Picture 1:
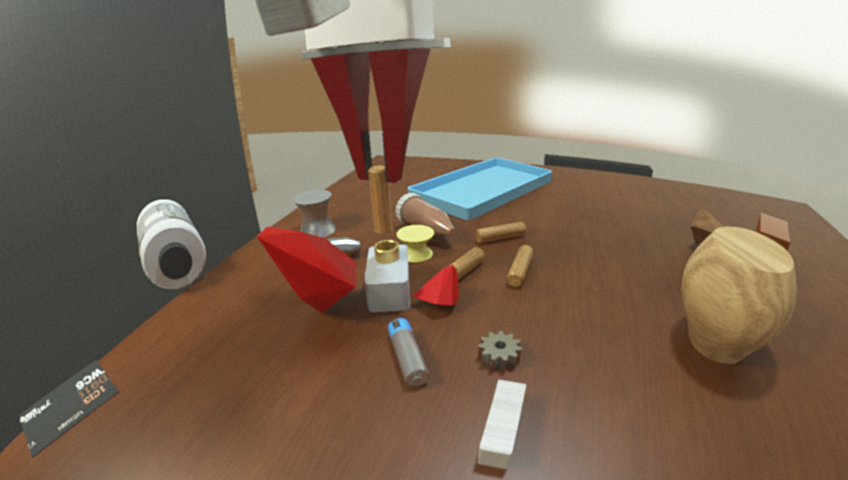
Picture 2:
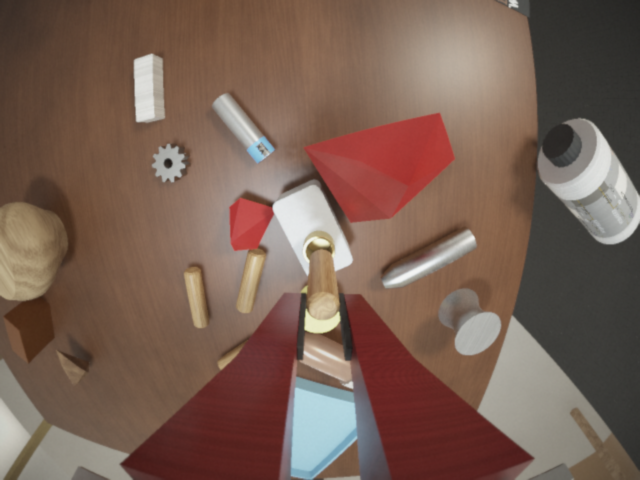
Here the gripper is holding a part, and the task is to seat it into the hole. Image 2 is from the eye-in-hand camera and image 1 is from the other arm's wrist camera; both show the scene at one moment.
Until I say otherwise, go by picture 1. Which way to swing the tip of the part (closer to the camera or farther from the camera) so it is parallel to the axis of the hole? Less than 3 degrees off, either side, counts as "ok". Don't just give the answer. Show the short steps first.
If it were straight, the part would be seen about 64° from end-on
It's seen about 64° from end-on
Its back end leans 64 - 64 = 0°
Answer: ok
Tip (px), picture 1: (383, 231)
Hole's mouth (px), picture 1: (386, 245)
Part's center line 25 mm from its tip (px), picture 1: (380, 201)
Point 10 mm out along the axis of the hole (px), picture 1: (385, 233)
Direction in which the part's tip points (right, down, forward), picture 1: [0.05, 0.88, 0.48]
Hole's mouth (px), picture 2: (319, 251)
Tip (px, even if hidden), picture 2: (321, 260)
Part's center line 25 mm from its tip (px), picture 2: (322, 280)
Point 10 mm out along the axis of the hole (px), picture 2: (319, 258)
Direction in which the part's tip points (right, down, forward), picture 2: [-0.01, -0.32, 0.95]
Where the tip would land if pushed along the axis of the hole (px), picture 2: (321, 252)
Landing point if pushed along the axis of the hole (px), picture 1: (385, 245)
